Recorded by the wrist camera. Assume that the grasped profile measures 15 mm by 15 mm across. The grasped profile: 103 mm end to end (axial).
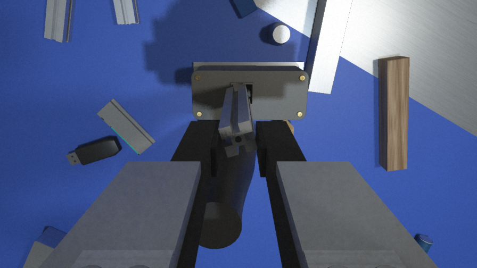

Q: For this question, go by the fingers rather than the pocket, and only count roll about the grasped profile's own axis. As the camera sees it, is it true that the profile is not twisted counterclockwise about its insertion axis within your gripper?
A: No

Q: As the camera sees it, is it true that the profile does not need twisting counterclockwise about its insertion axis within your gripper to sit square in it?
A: Yes

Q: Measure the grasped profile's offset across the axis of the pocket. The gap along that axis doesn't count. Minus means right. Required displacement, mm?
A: -3 mm

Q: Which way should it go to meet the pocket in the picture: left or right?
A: Right

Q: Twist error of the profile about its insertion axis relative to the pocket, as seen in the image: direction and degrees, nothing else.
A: counterclockwise 16°

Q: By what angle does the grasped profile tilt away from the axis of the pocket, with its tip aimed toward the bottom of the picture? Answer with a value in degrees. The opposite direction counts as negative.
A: 0

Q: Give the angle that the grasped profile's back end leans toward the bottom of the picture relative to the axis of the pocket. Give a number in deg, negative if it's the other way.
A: 0
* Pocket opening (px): (242, 94)
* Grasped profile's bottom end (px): (238, 94)
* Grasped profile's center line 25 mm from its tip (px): (238, 102)
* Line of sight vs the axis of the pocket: 11°
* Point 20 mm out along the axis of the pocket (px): (242, 99)
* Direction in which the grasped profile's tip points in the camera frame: [0.00, -0.32, 0.95]

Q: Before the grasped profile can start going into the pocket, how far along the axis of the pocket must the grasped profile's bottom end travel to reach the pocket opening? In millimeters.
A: Unclear from nearly end-on: about 0 to 8 mm. A look from the side would help.
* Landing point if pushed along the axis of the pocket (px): (238, 94)
